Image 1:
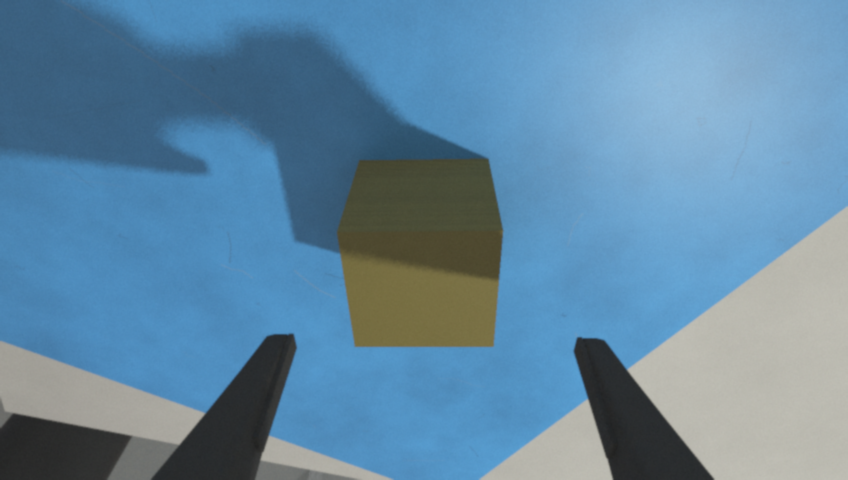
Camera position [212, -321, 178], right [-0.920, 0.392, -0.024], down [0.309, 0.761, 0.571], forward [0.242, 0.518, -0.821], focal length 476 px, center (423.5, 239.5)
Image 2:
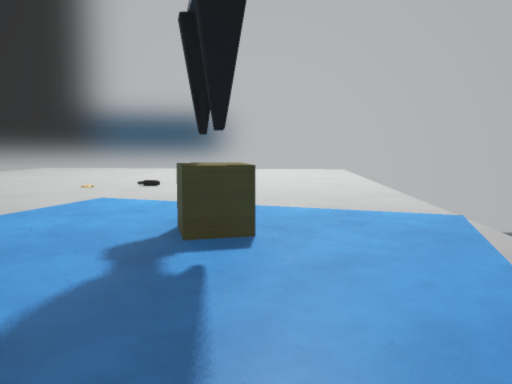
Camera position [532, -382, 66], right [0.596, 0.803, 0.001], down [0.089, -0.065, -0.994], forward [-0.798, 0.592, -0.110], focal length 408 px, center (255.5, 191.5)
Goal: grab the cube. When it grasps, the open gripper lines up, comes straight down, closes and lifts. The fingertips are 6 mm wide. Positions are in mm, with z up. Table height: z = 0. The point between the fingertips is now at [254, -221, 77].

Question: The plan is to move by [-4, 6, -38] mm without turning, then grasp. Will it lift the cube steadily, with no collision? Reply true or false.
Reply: true

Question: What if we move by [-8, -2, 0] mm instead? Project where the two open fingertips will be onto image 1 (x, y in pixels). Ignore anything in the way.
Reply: [315, 327] and [601, 331]
